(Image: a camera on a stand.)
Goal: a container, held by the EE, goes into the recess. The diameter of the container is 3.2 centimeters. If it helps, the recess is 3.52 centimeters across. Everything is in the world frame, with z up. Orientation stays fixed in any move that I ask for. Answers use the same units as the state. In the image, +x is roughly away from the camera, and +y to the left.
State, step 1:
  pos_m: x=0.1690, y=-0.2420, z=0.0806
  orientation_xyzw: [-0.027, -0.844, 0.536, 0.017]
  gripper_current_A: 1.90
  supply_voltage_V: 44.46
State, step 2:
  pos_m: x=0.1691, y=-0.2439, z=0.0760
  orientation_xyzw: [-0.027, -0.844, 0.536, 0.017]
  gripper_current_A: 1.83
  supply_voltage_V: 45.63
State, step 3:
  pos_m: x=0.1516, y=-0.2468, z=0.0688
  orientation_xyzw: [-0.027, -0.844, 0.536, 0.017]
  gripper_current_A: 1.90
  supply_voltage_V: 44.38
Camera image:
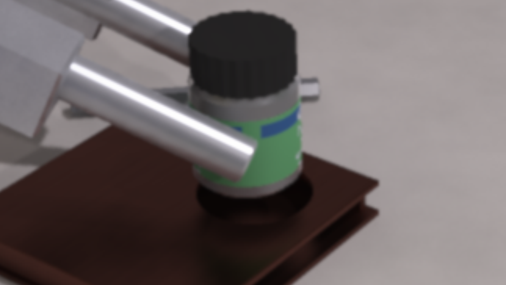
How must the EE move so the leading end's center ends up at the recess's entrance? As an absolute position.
x=0.1525, y=-0.2486, z=0.0614

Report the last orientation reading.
[-0.027, -0.844, 0.536, 0.017]

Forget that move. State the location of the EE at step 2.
x=0.1691, y=-0.2439, z=0.0760
